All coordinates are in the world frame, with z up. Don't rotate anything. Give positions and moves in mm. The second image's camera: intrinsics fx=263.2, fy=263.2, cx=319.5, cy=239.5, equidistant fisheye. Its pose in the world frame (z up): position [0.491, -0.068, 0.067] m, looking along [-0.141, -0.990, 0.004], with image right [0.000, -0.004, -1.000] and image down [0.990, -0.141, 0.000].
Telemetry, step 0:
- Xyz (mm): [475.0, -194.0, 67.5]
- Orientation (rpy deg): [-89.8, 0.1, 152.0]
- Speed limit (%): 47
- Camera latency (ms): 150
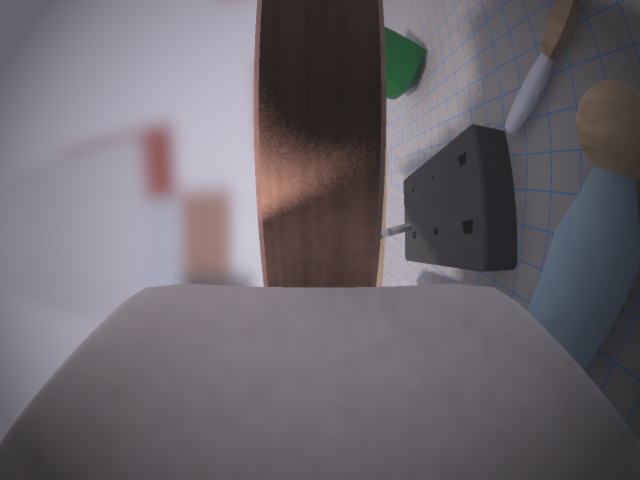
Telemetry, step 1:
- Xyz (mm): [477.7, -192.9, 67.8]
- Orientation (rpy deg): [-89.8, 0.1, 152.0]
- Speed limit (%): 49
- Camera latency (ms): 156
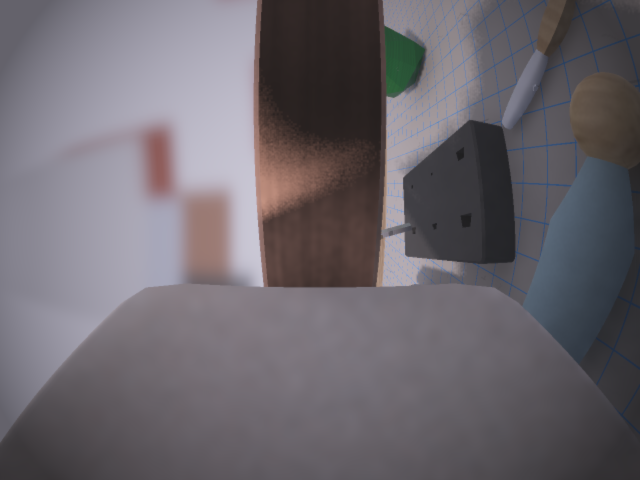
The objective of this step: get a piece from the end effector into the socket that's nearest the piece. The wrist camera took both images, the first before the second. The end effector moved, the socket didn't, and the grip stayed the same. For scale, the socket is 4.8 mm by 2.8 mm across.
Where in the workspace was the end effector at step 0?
[475.0, -194.0, 67.5]
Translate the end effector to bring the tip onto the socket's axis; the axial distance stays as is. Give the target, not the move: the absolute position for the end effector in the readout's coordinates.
[478.0, -190.9, 67.8]
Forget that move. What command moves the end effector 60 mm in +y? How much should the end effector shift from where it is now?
[0.0, 60.0, 0.0]
